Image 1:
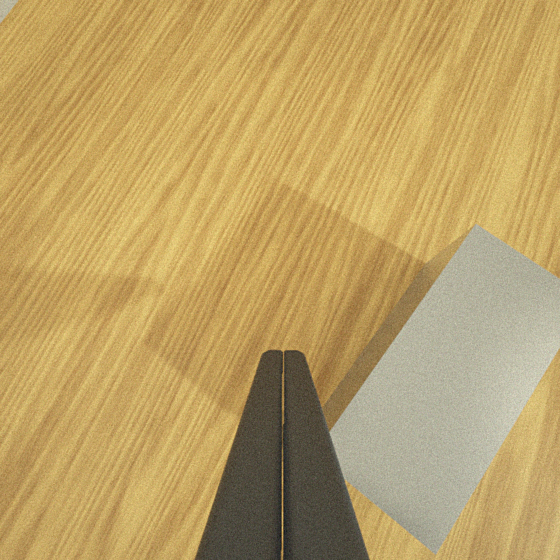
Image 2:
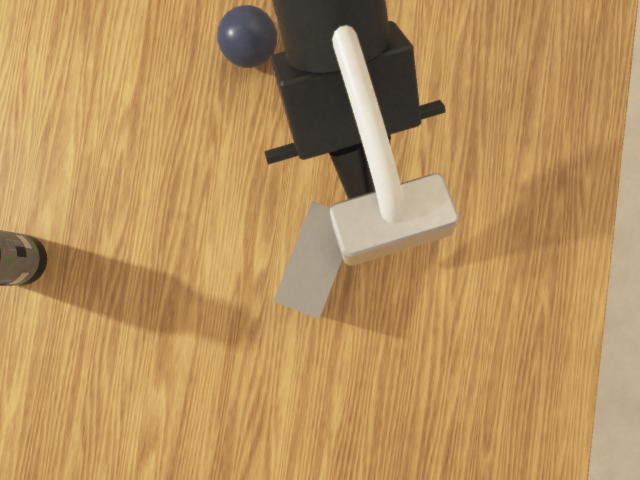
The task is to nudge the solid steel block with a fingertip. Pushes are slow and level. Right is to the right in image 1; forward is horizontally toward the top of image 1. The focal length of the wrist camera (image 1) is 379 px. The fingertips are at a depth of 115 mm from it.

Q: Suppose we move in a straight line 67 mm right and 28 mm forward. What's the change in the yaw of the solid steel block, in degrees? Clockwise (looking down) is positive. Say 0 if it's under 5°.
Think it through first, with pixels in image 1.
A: The push goes from (283, 354) to (492, 265).
In image 1, it goes mostly right.
The center of mass is at (429, 372). Projected to the push's height, it's at (448, 372).
The push's line passes above the center of mass.
Pushing right, above the center of mass, turns it clockwise.
Answer: 20

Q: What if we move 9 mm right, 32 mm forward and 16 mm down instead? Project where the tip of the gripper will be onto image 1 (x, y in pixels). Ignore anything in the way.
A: (307, 265)

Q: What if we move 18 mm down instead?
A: (283, 357)

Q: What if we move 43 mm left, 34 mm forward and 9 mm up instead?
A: (139, 238)

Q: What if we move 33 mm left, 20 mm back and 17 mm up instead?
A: (151, 431)

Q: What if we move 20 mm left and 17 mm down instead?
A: (226, 357)

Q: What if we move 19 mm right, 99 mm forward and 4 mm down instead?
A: (333, 87)
